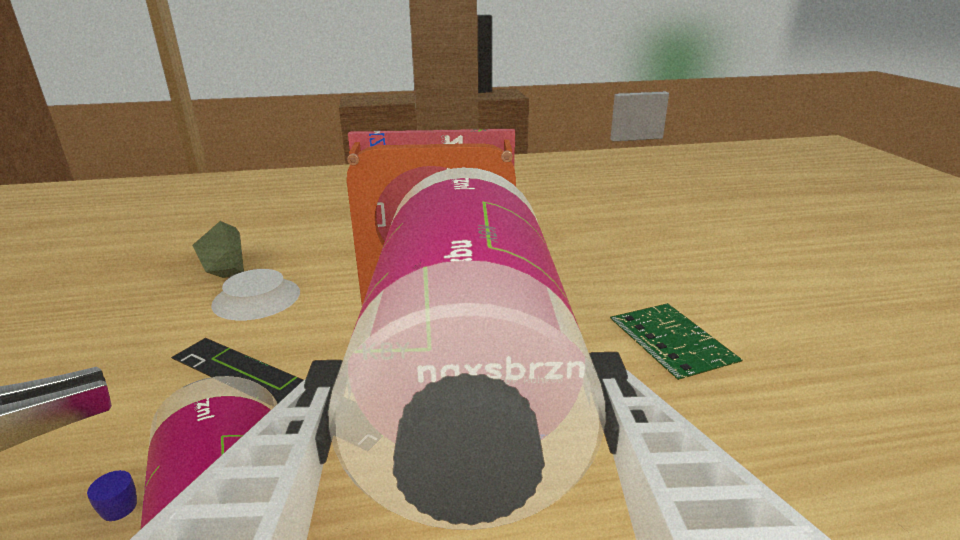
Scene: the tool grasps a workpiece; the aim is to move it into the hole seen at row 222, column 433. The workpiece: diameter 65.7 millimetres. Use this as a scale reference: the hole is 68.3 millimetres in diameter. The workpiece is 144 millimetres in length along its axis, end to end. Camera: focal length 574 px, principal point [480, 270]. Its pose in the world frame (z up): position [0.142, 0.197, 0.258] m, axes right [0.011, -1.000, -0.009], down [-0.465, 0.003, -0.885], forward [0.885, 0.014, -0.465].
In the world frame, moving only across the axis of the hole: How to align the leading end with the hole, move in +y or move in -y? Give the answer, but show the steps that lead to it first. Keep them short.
Move right ≈ -16.4 mm, along [0.05, -1.00, -0.07]
Move away from the camera ≈ 26.0 mm, along [0.00, 0.07, -1.00]
y: -16.4 × -1.0 + 26.0 × 0.07 = 18.2 mm
Answer: +y

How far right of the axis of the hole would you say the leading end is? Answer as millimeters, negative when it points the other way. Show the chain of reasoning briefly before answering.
Leading end at [465, 239], hole at [433, 222]
Gap along the axis ≈ 79.2 mm
Pushed straight in, it lands at [463, 181]
Its miss has a component of 28.5 px right
Scale that way ≈ 1.73 px/mm
Offset = 28.5 / 1.73 = 16.5 mm
Answer: 16.5

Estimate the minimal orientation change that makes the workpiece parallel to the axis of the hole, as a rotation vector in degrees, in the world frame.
[0, -5, 0]

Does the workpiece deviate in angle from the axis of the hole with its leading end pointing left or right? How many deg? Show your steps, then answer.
Leading end at [465, 239]
50 mm back along its center line: [465, 286]
If it were straight, that would be at [466, 296]
The difference has a component of 1.5 px left
At about 2.72 px/mm, that's 1.5 / 2.72 = 0.6 mm
Its back end leans asin(0.6 / 50) = 1° that way, so its leading end points right
Answer: right, 1°

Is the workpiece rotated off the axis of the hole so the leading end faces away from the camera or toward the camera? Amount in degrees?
away, 5°

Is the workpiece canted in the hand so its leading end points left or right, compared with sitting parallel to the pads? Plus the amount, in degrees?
0°

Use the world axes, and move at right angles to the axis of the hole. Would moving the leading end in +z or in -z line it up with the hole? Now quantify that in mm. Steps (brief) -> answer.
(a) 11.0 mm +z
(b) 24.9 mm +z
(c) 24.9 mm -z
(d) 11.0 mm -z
Move right ≈ -16.4 mm, along [0.05, -1.00, -0.07]
Move away from the camera ≈ 26.0 mm, along [0.00, 0.07, -1.00]
z: -16.4 × -0.07 + 26.0 × -1.0 = -24.9 mm
Answer: c

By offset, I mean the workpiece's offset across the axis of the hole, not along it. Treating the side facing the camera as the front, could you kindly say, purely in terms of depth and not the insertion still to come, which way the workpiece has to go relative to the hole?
Toward the back

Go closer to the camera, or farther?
Farther.

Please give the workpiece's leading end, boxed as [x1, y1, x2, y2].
[395, 171, 533, 301]

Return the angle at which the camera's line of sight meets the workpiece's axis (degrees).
20°

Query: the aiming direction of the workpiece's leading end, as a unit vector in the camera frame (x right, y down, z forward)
[-0.03, -0.39, 0.92]

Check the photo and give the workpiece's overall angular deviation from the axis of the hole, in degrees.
5°
